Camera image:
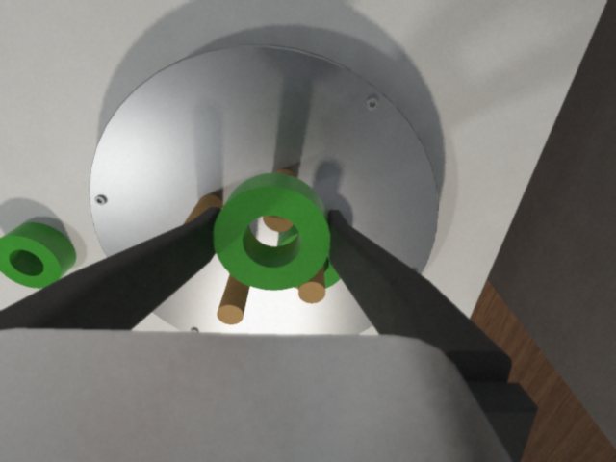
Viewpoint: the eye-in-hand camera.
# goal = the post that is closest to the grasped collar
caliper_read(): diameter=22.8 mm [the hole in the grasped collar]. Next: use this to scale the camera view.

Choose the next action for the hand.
Tilt the grasped collar's back end 5 deg to the far side, pivoting on its leading end. Move the grasped collar 4 mm to the far side. Then guide it straight on.
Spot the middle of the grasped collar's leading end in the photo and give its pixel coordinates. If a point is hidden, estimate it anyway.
(275, 223)
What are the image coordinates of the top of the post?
(278, 217)
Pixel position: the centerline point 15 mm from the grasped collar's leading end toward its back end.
(272, 238)
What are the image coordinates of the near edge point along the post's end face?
(280, 203)
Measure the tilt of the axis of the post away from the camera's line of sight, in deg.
28 deg
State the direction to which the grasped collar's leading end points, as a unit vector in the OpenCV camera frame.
[-0.02, -0.42, 0.91]
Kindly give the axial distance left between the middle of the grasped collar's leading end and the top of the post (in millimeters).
13 mm
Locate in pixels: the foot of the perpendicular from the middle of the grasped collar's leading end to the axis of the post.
(276, 231)
